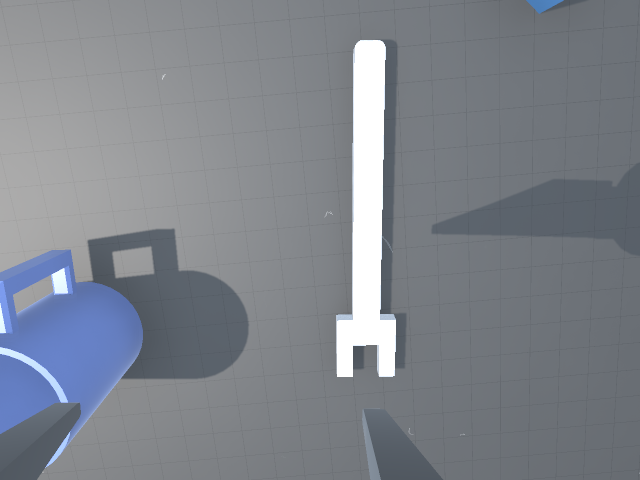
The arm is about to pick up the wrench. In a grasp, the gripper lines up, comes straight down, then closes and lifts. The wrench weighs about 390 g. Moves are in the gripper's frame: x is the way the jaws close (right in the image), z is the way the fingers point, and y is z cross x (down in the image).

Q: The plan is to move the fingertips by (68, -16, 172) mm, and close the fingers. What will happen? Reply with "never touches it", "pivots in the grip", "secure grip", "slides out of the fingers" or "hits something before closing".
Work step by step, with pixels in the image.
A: Open fingertips: (308, 240) and (436, 243)
Their height above the table: 5 mm
Way in: clear.
The fingers overlap it by 6 mm from their tips.
Width at the pads: 18 mm
Once gripped, the pads press on it head-on.
Weight: about 390 g
Center of mass: (366, 235), 5 mm horizontally from the middle of where it's gripped
The pads can hold that.
Answer: secure grip
